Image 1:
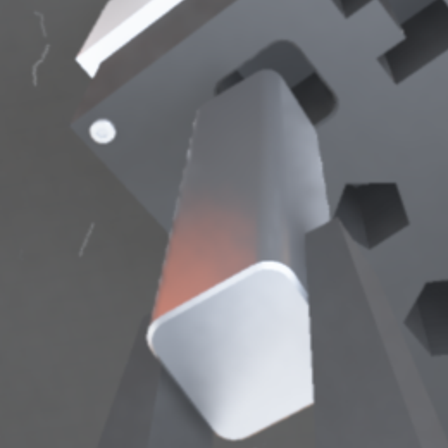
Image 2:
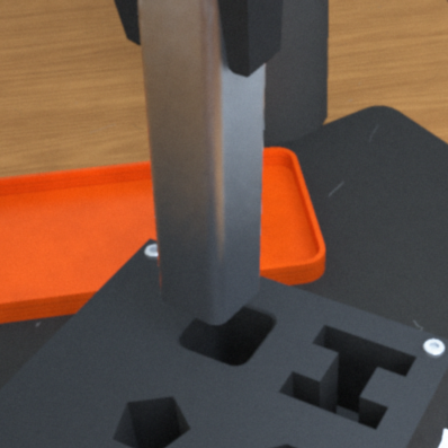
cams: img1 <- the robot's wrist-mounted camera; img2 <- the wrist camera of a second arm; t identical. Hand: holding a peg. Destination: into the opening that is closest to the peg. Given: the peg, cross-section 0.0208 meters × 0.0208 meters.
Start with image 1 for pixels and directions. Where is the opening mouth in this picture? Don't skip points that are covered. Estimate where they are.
(276, 99)

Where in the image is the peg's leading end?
(256, 126)

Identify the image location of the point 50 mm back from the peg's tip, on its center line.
(253, 229)

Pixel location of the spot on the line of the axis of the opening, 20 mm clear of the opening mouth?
(277, 135)

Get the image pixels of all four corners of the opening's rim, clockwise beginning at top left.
(209, 90), (285, 35), (342, 107), (267, 159)

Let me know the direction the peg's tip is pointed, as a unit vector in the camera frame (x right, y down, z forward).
[0.01, -0.31, 0.95]

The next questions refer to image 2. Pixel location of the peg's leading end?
(210, 293)

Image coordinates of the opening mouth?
(227, 329)

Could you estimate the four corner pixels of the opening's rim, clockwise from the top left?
(213, 293), (279, 317), (241, 368), (172, 342)

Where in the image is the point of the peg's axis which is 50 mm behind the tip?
(206, 126)

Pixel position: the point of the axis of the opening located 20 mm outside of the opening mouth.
(221, 274)

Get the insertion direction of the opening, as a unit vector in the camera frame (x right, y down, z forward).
[0.01, 0.70, 0.72]

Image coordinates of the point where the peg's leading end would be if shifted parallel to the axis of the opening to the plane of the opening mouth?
(213, 321)

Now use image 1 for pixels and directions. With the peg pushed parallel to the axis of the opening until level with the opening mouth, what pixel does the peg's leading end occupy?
(256, 107)

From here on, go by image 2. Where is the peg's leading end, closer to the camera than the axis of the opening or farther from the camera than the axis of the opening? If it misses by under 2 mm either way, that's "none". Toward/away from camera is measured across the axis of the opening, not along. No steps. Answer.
Farther

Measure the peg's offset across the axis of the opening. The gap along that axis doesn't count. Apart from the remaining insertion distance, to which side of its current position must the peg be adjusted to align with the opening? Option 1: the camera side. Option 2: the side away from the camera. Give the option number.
1

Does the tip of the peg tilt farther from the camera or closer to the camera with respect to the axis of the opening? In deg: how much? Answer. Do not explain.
Closer, 1 degree

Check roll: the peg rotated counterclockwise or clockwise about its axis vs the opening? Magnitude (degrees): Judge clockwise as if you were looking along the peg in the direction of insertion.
Clockwise, 6 degrees

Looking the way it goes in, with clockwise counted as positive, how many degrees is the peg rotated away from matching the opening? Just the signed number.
+6

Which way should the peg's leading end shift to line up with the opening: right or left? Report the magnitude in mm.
Right, 3.3 mm

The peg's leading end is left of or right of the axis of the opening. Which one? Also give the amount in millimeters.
Left, 3.3 mm

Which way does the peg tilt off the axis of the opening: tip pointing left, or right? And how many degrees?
Left, 4 degrees
